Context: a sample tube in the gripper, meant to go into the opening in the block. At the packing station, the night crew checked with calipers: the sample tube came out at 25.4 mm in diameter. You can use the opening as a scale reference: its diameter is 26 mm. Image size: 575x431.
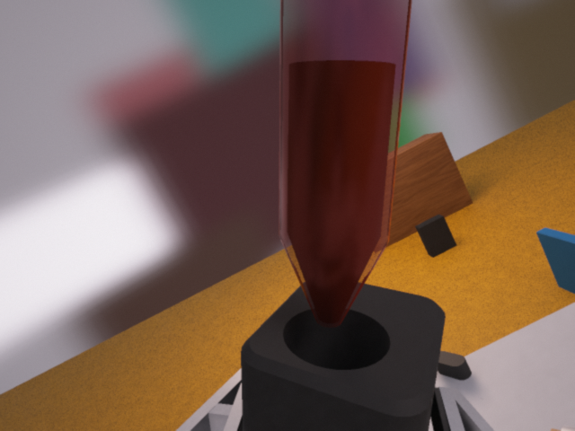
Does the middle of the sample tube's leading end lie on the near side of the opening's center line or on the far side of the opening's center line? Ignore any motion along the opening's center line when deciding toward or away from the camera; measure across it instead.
Far side

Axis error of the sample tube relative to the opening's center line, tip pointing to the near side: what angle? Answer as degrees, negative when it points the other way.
0

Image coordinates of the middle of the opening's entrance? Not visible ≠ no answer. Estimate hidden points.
(335, 334)

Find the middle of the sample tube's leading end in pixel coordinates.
(328, 320)

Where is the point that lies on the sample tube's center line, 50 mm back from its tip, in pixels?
(339, 114)

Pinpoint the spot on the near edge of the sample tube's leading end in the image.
(328, 327)

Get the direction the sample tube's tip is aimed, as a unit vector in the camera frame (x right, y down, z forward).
[-0.01, 0.96, 0.29]

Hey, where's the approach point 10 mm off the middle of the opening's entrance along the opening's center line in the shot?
(337, 298)

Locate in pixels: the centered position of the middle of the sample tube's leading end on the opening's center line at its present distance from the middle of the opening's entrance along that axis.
(336, 327)

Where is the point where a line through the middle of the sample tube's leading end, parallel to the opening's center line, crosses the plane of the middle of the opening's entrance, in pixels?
(328, 327)

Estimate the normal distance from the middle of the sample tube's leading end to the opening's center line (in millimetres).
3.3 mm
